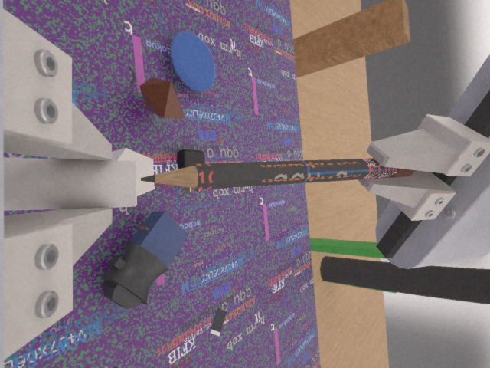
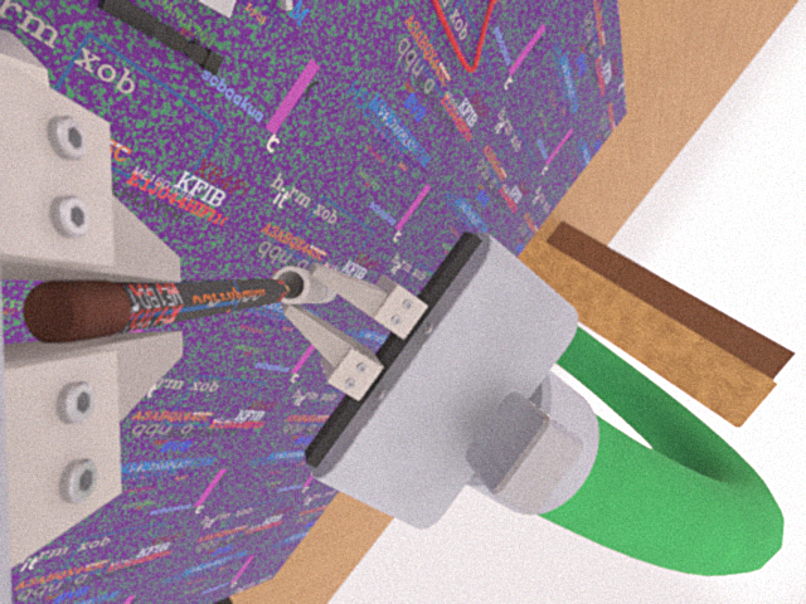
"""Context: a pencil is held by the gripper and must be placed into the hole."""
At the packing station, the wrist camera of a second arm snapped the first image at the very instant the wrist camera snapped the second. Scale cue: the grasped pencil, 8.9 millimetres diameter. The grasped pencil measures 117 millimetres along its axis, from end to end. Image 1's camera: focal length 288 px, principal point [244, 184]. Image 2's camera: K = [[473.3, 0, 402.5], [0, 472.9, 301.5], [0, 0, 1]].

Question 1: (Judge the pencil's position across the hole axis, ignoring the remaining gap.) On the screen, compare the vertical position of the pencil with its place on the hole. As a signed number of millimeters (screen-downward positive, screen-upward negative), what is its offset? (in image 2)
+1.6 mm
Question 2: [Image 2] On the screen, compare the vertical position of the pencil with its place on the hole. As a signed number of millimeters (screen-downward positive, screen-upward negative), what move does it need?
-1.6 mm
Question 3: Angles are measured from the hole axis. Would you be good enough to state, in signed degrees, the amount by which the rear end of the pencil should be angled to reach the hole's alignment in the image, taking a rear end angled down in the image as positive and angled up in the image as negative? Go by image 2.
-2.9°
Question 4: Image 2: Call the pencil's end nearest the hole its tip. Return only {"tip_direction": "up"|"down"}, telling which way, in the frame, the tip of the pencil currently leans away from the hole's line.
{"tip_direction": "up"}
